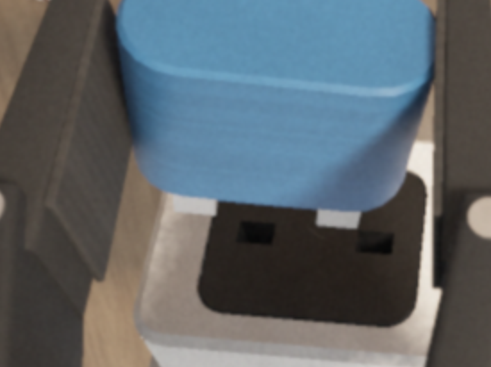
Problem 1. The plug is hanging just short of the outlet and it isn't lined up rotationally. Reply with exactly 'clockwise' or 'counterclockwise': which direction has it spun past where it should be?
counterclockwise
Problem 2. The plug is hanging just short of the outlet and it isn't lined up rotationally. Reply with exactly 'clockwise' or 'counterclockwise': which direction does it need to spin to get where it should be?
clockwise
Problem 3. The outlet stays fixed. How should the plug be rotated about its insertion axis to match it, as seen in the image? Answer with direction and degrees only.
clockwise 3.7 degrees
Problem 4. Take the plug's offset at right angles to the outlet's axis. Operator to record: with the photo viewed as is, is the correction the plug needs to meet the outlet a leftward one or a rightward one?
Rightward
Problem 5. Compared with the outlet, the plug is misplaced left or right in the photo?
Left
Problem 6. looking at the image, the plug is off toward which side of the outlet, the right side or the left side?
the left side
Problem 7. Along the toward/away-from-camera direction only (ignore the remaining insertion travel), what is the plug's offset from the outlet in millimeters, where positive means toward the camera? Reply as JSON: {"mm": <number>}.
{"mm": 6.4}
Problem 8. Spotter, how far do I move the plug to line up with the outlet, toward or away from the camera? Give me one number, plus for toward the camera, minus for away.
-6.4 mm
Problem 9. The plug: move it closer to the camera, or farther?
Farther
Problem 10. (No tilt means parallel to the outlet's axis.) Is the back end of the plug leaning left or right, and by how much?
Right, 9.1°
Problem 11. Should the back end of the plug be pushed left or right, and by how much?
Left, 9.1°
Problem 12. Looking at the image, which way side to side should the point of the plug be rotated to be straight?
Right
